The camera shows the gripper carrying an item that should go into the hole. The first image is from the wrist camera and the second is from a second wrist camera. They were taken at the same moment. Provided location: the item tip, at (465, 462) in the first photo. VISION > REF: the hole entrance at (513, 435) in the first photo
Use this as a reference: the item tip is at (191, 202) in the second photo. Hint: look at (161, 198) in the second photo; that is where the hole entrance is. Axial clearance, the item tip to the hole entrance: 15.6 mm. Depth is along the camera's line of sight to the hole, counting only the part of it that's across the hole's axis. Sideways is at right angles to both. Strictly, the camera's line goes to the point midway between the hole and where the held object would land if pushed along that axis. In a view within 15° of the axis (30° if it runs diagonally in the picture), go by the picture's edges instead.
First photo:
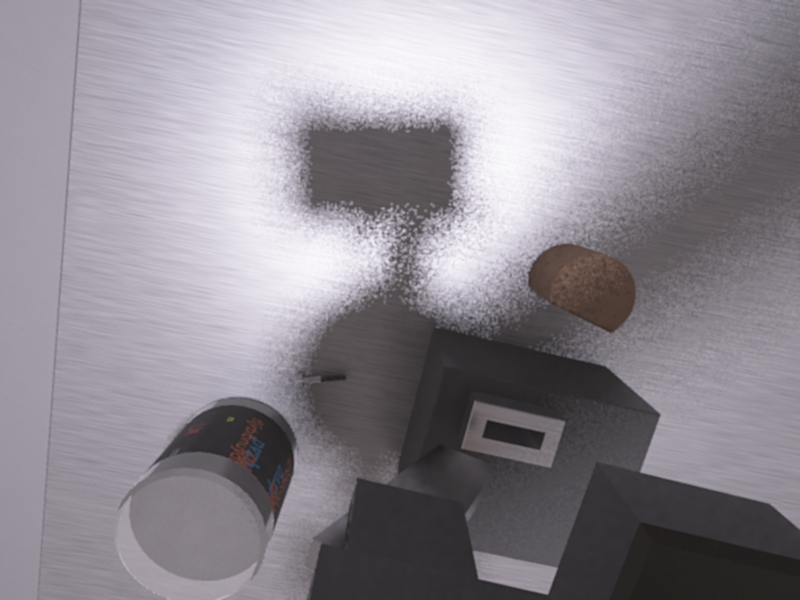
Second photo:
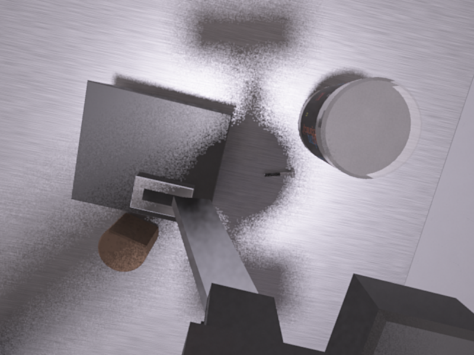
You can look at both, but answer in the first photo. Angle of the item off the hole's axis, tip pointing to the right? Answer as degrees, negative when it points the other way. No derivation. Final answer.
+12

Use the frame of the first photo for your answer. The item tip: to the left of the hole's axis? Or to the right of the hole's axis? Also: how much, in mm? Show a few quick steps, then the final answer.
Tip at (465, 462), hole at (513, 435)
Gap along the axis ≈ 15.6 mm
Pushed straight in, it lands at (460, 441)
Its miss has a component of 52.6 px to the left
Scale that way ≈ 2.81 px/mm
Offset = 52.6 / 2.81 = 18.7 mm
So: Left, 18.7 mm

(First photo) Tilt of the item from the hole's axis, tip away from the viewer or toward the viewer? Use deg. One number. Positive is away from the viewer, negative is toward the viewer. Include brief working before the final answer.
Tip at (465, 462)
30 mm back along its center line: (444, 485)
If it were straight, that would be at (478, 516)
The difference has a component of 34.8 px toward the viewer
At about 3.26 px/mm, that's 34.8 / 3.26 = 10.7 mm
Its rear end leans asin(10.7 / 30) = 21° that way, so its tip points away from the viewer
So: +21
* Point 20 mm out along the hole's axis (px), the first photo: (526, 462)
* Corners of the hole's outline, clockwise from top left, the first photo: (487, 419), (545, 432), (540, 450), (481, 437)
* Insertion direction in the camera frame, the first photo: [-0.01, -0.21, 0.98]
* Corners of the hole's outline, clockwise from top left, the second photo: (143, 188), (181, 196), (178, 208), (141, 199)
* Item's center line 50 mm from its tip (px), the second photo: (217, 265)
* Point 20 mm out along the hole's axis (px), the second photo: (153, 208)
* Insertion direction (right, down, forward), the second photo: [-0.01, -0.21, 0.98]
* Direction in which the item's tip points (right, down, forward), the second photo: [-0.33, -0.45, 0.83]
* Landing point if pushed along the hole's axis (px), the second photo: (194, 194)
